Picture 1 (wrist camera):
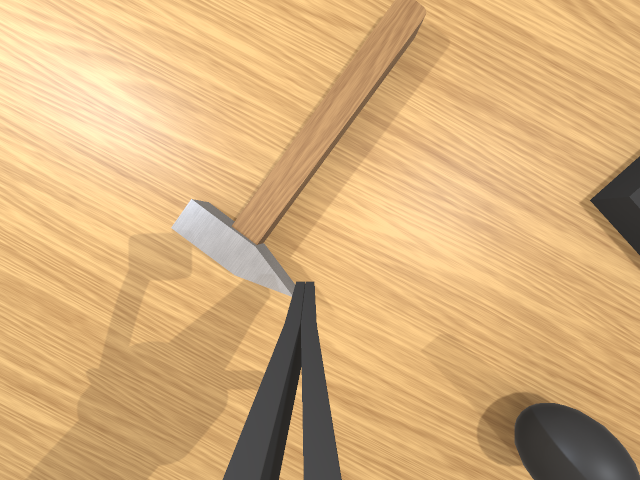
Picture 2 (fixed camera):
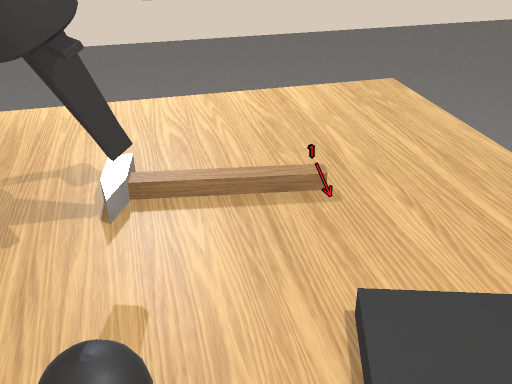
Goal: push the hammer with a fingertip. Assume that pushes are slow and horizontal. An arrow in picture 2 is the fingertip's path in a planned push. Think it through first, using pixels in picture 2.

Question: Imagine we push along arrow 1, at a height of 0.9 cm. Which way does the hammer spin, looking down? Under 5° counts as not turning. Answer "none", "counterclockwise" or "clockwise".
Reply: Center of mass: (130, 182)
Path: (316, 164) to (330, 195)
Looking along the push, its line passes 20.2 cm left of the center of mass.
Pushing on the left turns it clockwise.
Answer: clockwise
